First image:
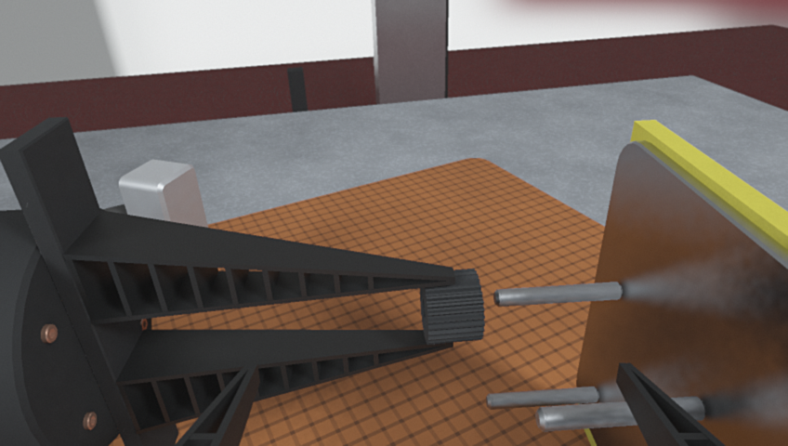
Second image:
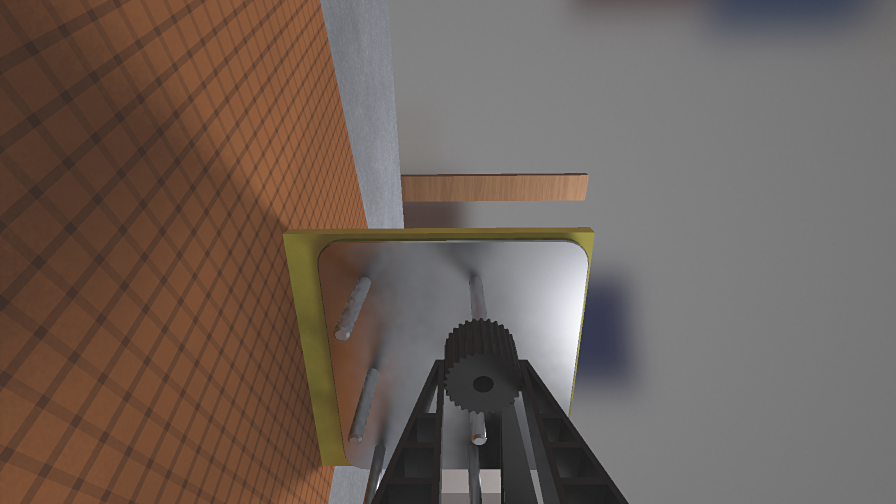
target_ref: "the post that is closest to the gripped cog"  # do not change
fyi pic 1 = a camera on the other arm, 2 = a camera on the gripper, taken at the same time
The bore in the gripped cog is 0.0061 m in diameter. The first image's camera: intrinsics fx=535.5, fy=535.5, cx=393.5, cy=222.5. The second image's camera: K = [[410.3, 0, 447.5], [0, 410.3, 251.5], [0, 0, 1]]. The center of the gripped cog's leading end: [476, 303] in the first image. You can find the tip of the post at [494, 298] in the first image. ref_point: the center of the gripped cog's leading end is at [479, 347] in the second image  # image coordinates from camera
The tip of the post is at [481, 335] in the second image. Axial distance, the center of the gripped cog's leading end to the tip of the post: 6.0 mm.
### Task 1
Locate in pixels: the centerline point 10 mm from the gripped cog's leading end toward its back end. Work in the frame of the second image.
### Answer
[481, 367]
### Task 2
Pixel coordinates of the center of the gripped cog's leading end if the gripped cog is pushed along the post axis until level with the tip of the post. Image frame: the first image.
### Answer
[495, 302]
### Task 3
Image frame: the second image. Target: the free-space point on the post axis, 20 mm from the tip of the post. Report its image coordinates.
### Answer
[486, 373]
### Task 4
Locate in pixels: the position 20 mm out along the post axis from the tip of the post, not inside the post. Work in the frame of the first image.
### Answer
[433, 302]
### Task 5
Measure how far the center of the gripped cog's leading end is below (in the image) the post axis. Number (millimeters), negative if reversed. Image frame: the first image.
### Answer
+1
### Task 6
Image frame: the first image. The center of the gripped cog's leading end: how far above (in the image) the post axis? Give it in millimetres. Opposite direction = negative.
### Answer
-1
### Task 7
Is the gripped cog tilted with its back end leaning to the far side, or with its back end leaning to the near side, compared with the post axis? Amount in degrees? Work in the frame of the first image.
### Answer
1° to the near side
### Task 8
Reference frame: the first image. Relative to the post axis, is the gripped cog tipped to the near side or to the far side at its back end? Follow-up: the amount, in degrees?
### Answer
1° to the near side
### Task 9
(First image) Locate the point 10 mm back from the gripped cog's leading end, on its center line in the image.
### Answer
[446, 306]
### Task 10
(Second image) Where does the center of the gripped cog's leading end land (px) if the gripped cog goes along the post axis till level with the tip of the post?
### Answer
[478, 337]
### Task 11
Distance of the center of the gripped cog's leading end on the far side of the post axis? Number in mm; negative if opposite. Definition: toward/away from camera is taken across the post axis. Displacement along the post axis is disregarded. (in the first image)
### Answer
0
